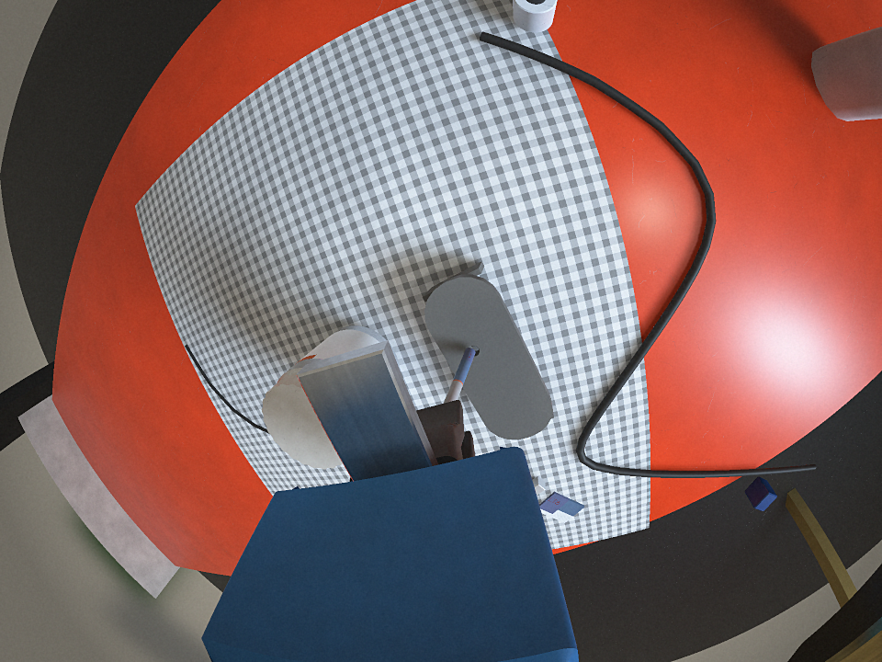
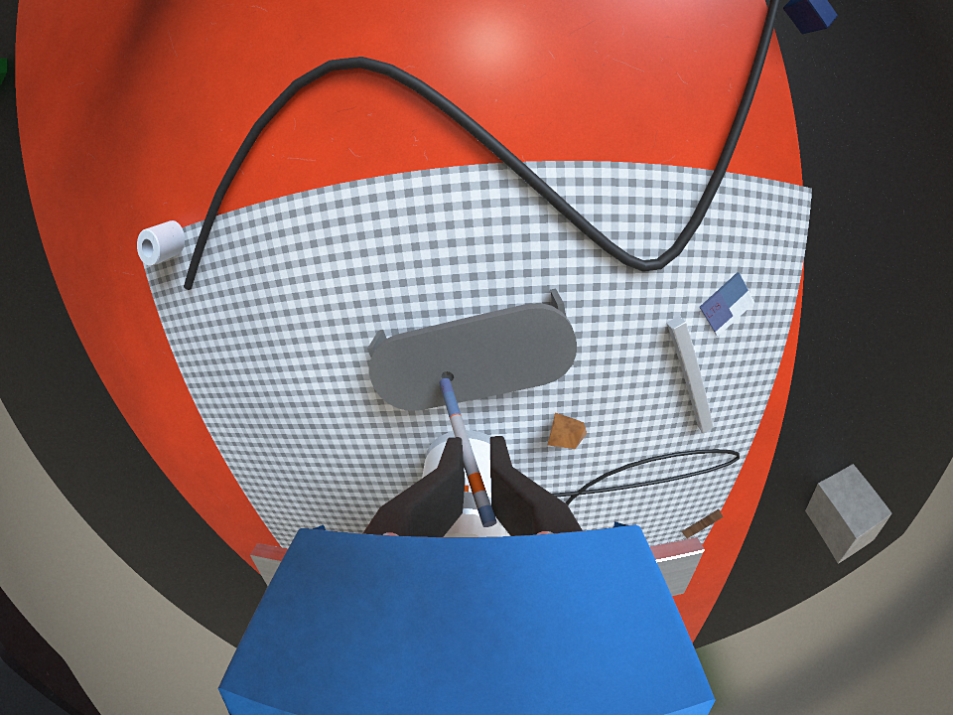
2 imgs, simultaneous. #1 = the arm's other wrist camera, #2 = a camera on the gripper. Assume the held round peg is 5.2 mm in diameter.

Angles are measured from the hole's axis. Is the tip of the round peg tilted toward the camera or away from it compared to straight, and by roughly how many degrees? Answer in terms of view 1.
Toward the camera, 21.5°

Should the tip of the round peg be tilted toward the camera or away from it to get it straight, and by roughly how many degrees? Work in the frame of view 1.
Away from the camera, 21.5°

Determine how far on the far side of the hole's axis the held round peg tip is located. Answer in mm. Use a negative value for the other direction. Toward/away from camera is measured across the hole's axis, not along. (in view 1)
-0.5

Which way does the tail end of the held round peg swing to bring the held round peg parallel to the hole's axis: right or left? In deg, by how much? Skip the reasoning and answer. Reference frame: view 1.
4.6° right

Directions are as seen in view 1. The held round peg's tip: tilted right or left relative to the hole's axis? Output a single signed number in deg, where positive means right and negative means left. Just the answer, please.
+4.6
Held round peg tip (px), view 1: [470, 351]
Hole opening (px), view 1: [473, 350]
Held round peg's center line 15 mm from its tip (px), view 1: [461, 373]
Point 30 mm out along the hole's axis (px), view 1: [466, 379]
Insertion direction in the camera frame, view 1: [0.17, -0.35, 0.92]
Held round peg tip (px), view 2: [444, 382]
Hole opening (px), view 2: [447, 377]
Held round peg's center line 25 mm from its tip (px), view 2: [457, 423]
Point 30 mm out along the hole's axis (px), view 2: [440, 416]
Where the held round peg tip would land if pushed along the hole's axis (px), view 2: [445, 379]
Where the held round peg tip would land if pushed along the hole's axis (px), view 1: [470, 349]

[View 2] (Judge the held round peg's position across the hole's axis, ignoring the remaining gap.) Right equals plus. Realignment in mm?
0.8 mm

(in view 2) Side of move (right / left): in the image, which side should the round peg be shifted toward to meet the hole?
Right
